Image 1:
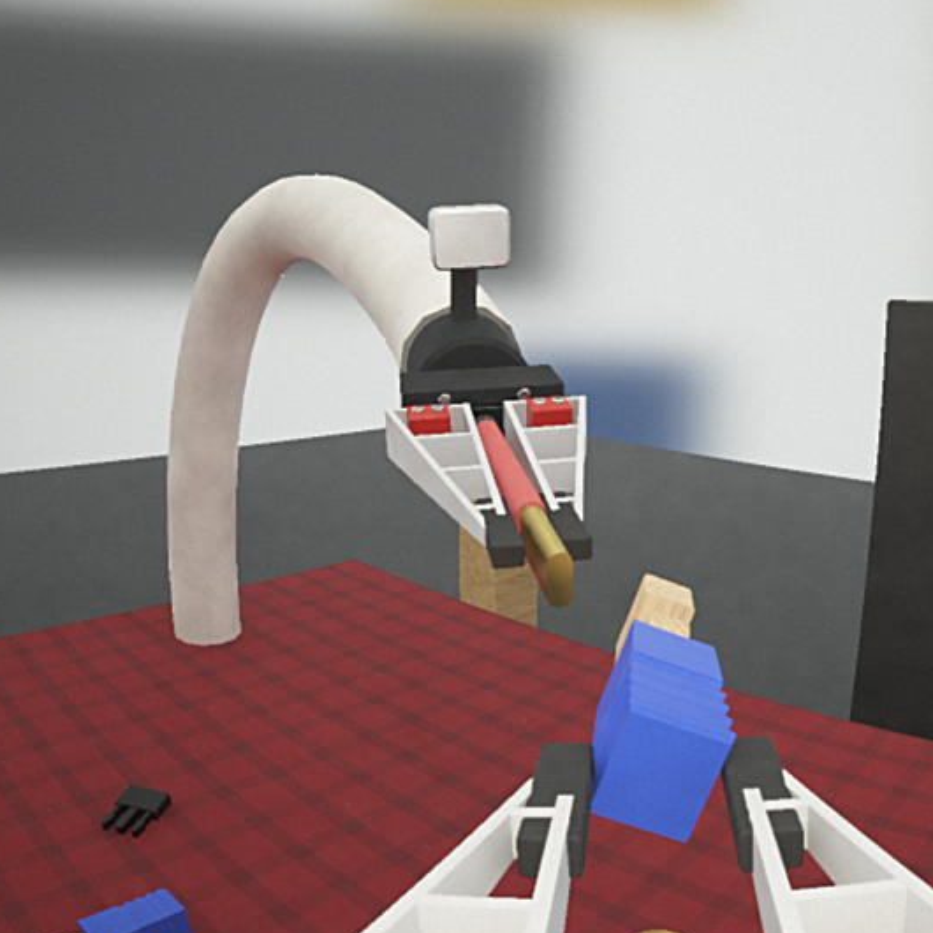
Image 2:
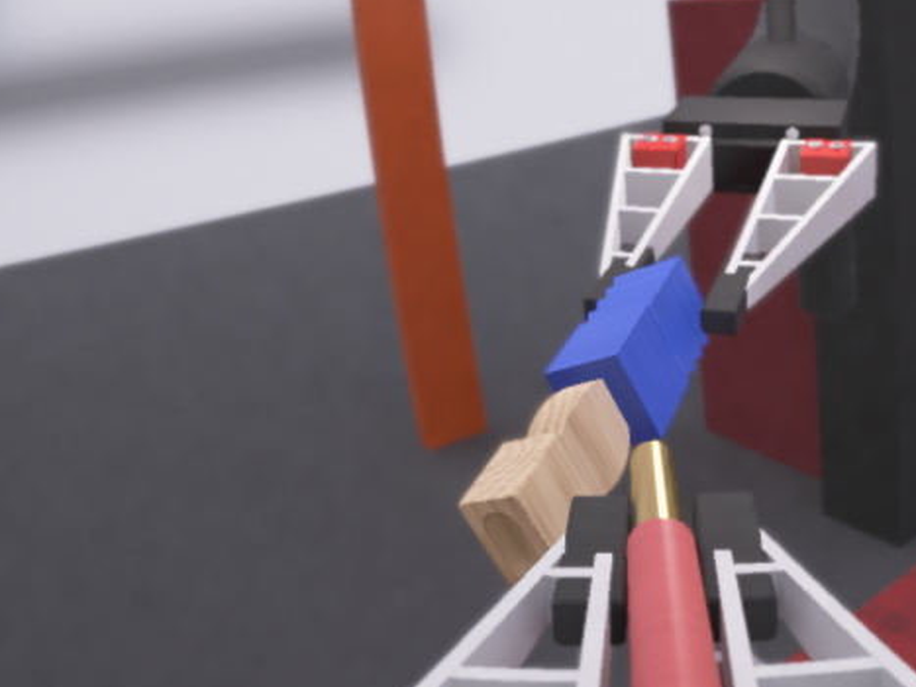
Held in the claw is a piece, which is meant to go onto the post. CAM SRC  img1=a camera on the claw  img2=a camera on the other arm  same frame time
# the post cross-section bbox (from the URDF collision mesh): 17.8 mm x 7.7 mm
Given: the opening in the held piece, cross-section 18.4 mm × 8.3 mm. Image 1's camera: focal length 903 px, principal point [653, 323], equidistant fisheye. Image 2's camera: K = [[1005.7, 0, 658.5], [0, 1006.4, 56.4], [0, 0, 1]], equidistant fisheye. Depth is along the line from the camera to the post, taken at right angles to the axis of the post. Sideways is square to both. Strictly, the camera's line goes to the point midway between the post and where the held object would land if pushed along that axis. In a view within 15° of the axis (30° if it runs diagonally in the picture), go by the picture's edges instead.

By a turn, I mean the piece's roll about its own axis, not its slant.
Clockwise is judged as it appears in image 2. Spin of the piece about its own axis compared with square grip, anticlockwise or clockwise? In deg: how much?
anticlockwise, 22.9°
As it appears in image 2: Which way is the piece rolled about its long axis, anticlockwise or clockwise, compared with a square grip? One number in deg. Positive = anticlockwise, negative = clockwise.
22.9
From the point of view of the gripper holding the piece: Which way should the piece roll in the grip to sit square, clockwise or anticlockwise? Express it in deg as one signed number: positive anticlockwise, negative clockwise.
22.9
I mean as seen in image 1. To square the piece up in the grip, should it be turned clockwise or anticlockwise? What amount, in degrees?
anticlockwise, 22.9°
